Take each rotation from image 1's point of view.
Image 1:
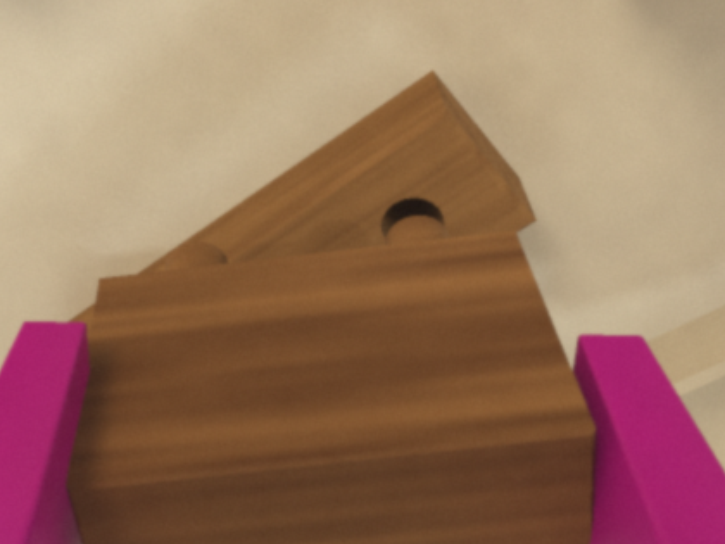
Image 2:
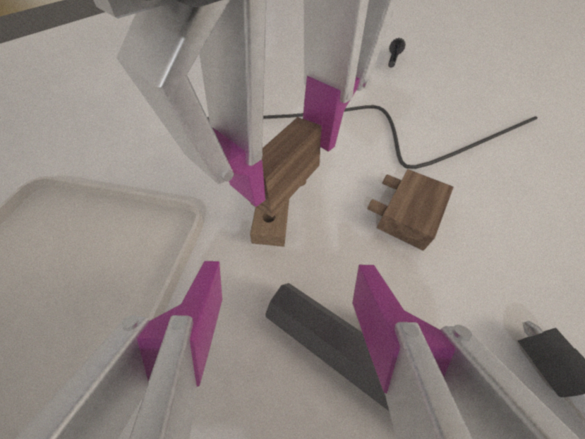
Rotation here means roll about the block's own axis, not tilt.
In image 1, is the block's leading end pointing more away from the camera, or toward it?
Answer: Away
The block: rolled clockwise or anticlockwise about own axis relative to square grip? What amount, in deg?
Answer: 7.5 degrees anticlockwise
